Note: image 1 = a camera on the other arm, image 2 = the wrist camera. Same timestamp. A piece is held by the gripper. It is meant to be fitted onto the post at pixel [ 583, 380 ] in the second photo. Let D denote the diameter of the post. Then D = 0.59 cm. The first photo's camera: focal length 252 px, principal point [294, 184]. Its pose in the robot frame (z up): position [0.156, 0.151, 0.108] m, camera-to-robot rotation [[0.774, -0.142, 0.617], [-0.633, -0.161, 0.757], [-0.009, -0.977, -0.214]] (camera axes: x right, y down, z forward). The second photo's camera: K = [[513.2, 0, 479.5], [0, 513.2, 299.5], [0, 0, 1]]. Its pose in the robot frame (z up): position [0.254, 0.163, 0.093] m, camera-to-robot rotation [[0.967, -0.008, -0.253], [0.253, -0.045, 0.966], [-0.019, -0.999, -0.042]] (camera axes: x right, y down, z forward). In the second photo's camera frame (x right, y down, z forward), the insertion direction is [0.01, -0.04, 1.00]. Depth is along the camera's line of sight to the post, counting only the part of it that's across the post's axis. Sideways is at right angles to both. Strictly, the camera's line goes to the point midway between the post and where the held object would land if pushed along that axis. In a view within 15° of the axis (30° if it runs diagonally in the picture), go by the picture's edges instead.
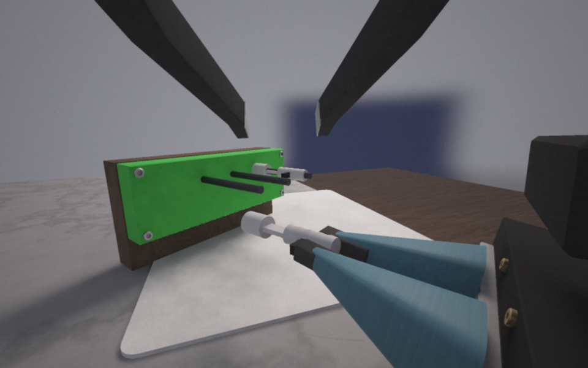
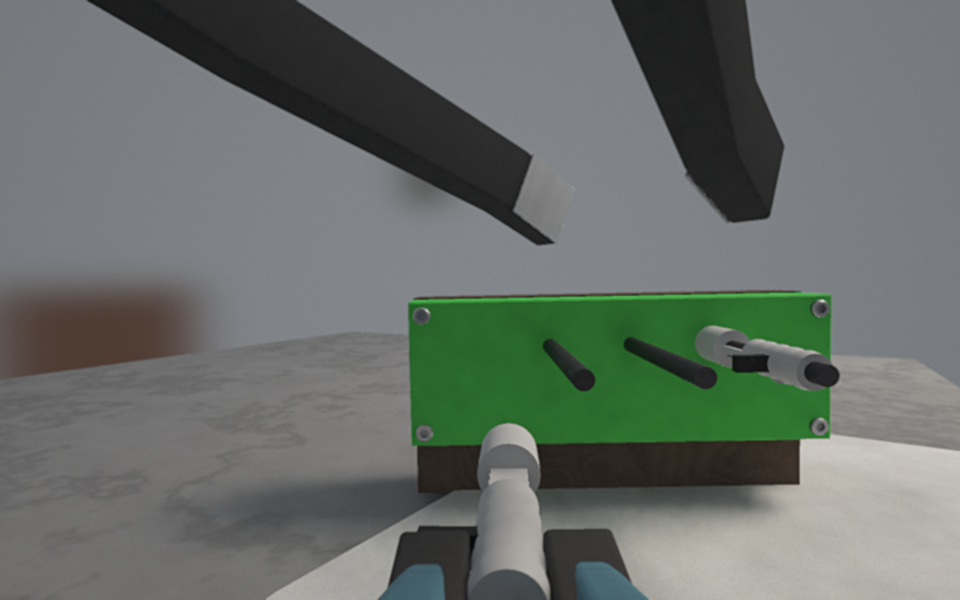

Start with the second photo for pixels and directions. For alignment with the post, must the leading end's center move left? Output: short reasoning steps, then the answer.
Leading end at [508, 450], post at [583, 380]
Gap along the axis ≈ 7.9 mm
Pushed straight on, it lands at [507, 440]
Its miss has a component of 94.8 px left
Scale that way ≈ 3.86 px/mm
Offset = 94.8 / 3.86 = 24.6 mm
Answer: No
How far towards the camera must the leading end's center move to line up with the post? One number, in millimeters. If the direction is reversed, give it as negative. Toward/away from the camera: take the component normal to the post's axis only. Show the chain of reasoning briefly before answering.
The second photo: leading end at [508, 450], post at [583, 380]
The first photo: leading end at [249, 221], post at [261, 189]
Let g be the gap along the axis, d the offset away from the second photo's camera, and s the offset to the right in the second photo
s ≈ -24.6 mm
In the second photo it looks -0.4 mm out along the axis: 0.27 g + 0.91 d + 0.32 s = -0.4
In the first photo it looks -3.7 mm out along the axis: 0.73 g + 0.46 d + 0.5 s = -3.7
Solving: g = 8.1 mm, d = 5.8 mm
Answer: 5.8
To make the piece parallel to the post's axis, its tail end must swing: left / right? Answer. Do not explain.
Right
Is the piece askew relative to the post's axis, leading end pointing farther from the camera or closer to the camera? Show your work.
Leading end at [508, 450]
50 mm back along its center line: [508, 557]
If it were straight, that would be at [525, 564]
The difference has a component of 12.8 px closer to the camera
At about 6.66 px/mm, that's 12.8 / 6.66 = 1.9 mm
Its tail end leans asin(1.9 / 50) = 2° that way, so its leading end points farther from the camera
Answer: Farther
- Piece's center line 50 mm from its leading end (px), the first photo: [314, 241]
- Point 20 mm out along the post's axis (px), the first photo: [283, 194]
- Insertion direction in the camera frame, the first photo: [-0.80, -0.12, 0.58]
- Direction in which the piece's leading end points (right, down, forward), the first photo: [-0.77, -0.11, 0.63]
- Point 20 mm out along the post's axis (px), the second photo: [601, 398]
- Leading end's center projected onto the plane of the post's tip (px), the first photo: [240, 219]
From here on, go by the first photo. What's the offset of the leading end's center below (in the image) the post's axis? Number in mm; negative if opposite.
22.1
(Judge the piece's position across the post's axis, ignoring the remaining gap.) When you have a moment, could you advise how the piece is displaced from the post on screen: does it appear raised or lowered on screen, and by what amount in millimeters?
Lowered, 22.1 mm
